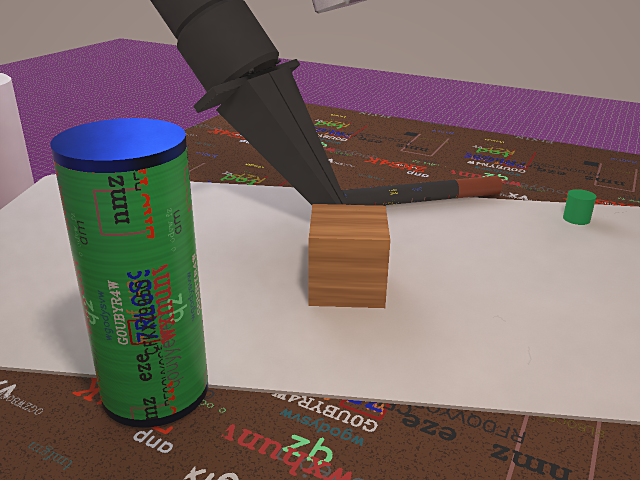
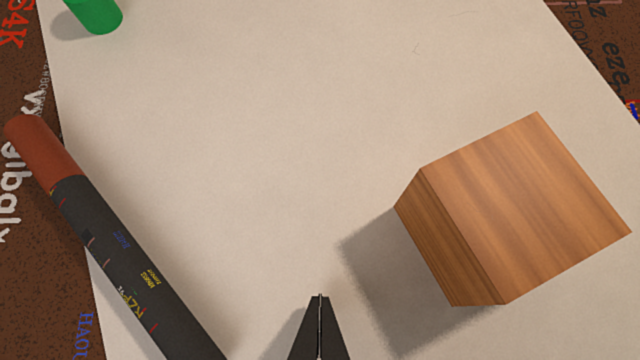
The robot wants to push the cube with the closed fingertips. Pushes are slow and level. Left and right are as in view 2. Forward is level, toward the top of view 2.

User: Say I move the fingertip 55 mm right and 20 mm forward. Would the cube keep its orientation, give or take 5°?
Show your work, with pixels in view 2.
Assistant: The push goes from (319, 307) to (452, 256).
In view 2, it goes mostly right.
The center of mass is at (490, 217). Projected to the push's height, it's at (473, 226).
The push's line passes below the center of mass.
Pushing right, below the center of mass, turns it counterclockwise.
Answer: No

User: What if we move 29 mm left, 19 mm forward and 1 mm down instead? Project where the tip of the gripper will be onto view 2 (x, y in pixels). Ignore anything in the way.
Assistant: (250, 259)

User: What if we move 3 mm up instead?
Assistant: (319, 307)

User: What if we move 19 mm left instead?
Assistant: (271, 307)

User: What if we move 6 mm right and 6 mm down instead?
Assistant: (334, 307)
